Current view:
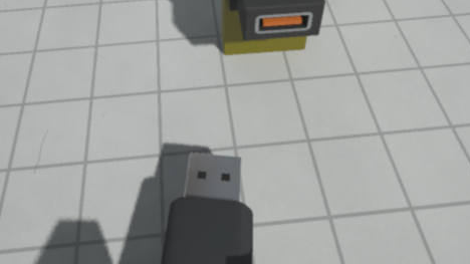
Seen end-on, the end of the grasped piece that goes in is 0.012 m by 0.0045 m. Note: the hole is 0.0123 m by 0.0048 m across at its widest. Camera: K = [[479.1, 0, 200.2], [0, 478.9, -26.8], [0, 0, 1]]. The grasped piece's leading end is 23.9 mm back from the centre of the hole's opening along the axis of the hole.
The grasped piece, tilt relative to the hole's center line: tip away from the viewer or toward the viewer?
Away
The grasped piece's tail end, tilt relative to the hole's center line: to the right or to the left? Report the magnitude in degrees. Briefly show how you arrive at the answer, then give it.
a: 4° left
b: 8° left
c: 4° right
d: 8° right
Tip at (215, 160)
20 mm back along its center line: (208, 247)
If it were straight, that would be at (224, 253)
The difference has a component of 13.8 px to the left
At about 4.94 px/mm, that's 13.8 / 4.94 = 2.8 mm
Its tail end leans asin(2.8 / 20) = 8° that way, so its tip points to the right
Answer: b
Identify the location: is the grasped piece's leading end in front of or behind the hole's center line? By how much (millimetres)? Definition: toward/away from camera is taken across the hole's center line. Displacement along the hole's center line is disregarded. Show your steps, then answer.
Tip at (215, 160), hole at (283, 23)
Gap along the axis ≈ 23.9 mm
Pushed straight in, it lands at (207, 76)
Its miss has a component of 40.3 px away from the viewer
Scale that way ≈ 2.45 px/mm
Offset = 40.3 / 2.45 = 16.4 mm
Answer: Behind, 16.4 mm
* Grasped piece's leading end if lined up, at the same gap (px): (306, 107)
